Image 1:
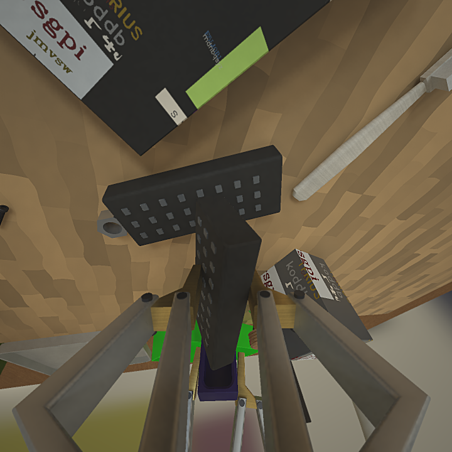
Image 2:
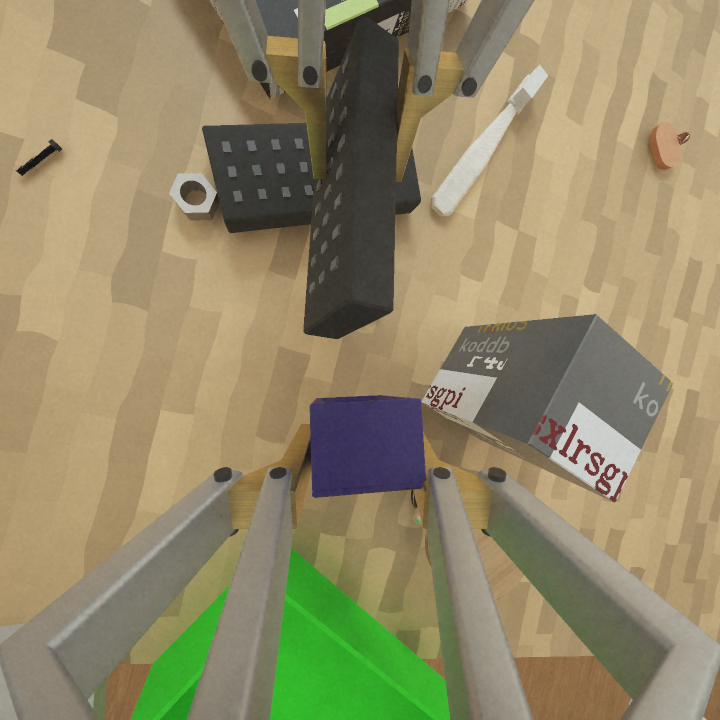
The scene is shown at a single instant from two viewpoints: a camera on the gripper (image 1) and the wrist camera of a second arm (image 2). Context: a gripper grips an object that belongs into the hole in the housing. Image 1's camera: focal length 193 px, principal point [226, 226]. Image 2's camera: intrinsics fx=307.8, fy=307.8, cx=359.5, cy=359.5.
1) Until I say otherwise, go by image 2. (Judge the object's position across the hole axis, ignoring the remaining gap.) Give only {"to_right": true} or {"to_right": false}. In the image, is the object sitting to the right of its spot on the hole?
{"to_right": false}
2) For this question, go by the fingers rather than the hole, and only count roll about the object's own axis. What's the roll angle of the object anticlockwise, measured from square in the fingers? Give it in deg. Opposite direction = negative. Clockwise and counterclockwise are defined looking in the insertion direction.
+21
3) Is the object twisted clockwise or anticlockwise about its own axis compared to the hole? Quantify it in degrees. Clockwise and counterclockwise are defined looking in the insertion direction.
Anticlockwise, 21°
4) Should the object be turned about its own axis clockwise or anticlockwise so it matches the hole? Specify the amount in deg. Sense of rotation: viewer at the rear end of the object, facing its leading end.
Clockwise, 21°
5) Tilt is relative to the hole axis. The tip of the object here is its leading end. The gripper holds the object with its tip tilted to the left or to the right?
The tip is tilted to the left.
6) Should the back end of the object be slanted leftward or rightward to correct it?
It should be slanted leftward.
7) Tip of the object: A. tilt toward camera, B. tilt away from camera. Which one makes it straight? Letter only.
B
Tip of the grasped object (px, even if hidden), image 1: [212, 335]
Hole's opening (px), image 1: [218, 348]
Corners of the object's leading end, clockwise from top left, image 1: [195, 313], [212, 308], [232, 361], [212, 370]
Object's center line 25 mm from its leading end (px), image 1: [214, 316]
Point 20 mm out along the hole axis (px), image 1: [217, 338]
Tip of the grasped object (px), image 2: [342, 324]
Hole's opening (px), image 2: [355, 398]
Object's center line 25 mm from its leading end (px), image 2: [345, 263]
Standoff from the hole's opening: 28.0 mm
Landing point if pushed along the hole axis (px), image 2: [345, 398]
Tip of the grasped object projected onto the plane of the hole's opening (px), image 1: [213, 349]
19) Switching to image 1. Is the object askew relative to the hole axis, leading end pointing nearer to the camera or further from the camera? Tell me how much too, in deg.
Nearer, 4°
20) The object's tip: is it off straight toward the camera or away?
Toward, by 4°.
